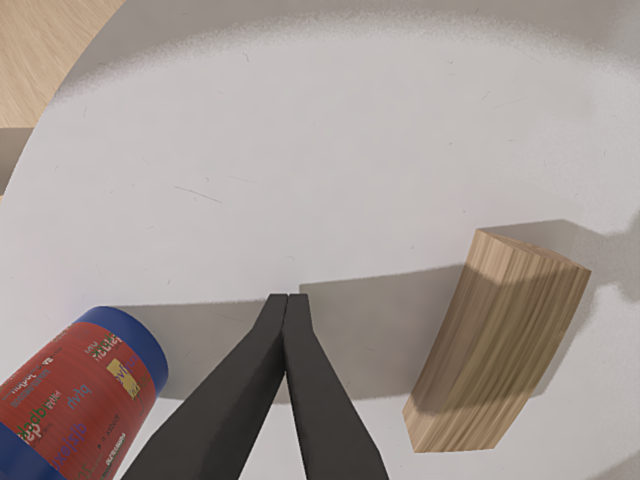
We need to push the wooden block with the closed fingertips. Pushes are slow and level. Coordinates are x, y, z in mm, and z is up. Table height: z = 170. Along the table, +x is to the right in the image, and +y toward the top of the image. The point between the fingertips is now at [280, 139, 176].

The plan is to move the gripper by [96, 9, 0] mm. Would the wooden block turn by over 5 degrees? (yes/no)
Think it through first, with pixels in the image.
The push goes from [289, 316] to [537, 282].
In the image, it goes mostly right.
The center of mass is at [492, 354]. Projected to the push's height, it's at [485, 346].
The push's line passes above the center of mass.
Pushing right, above the center of mass, turns it clockwise.
Answer: yes
